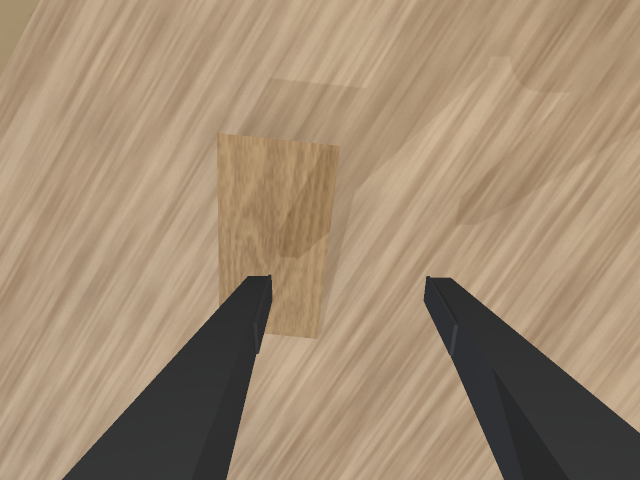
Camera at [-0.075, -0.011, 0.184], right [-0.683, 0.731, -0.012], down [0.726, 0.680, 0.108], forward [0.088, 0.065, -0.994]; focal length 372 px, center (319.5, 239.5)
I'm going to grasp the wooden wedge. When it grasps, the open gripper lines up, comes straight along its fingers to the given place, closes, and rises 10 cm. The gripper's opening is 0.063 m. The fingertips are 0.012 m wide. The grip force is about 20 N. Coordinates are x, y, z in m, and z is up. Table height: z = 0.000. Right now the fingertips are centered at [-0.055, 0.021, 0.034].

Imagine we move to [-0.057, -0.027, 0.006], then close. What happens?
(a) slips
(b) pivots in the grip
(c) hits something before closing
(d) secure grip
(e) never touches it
d

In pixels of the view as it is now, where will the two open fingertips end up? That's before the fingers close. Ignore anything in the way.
[210, 204] and [341, 204]

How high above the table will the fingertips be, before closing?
0.006 m

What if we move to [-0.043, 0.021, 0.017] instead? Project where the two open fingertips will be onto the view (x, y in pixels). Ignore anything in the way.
[260, 296] and [397, 297]

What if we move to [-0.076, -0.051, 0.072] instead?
[123, 102] and [337, 102]

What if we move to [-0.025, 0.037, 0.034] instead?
[253, 363] and [402, 364]
